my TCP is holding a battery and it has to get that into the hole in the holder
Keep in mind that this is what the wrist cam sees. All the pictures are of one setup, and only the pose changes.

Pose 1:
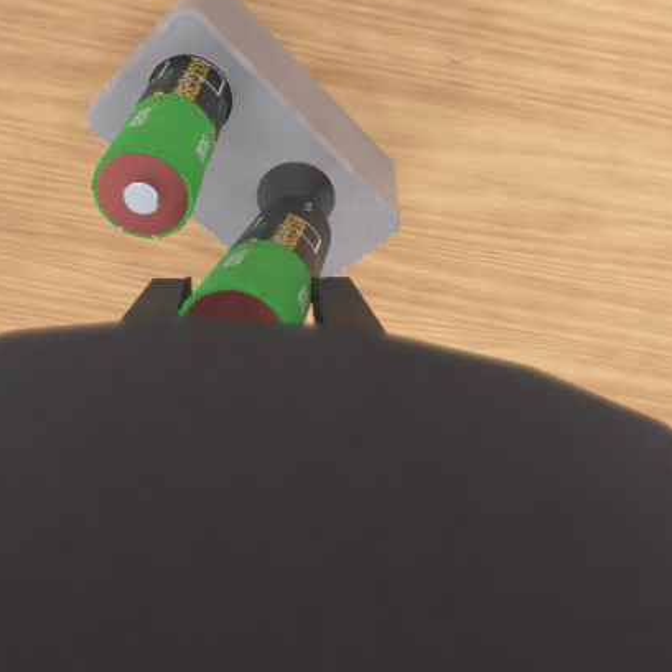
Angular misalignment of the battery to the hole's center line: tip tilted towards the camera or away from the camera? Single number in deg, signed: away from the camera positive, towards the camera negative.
17
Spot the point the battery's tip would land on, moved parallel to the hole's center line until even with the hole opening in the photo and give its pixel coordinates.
x=296, y=204

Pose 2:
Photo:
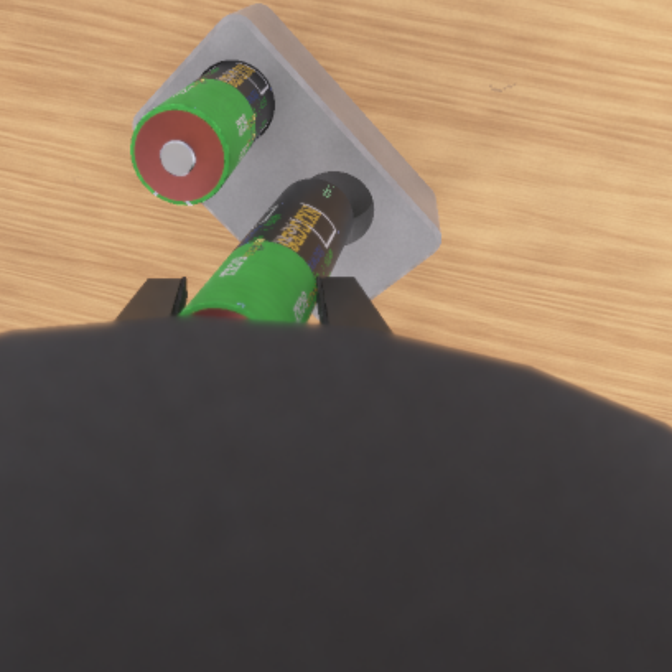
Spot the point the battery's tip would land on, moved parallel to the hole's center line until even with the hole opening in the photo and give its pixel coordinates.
x=319, y=198

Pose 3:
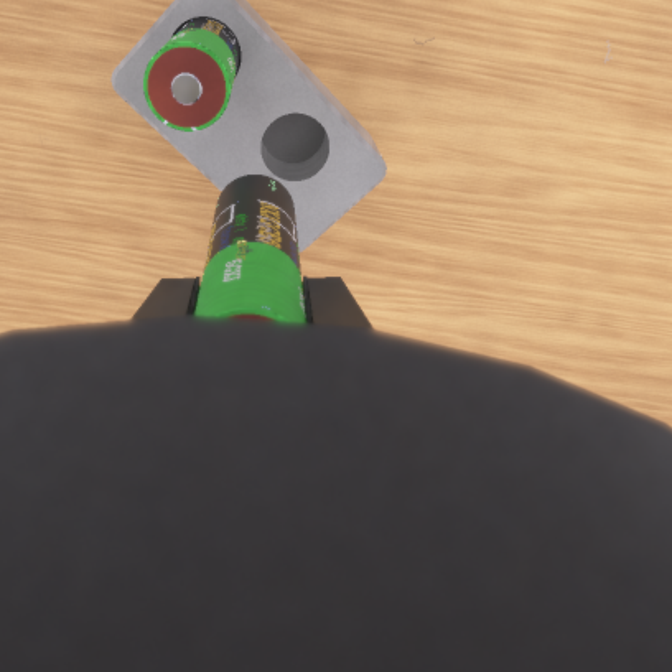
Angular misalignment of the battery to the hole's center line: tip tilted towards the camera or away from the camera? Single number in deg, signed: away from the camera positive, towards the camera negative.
0
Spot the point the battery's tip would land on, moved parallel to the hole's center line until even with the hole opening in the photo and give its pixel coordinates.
x=257, y=159
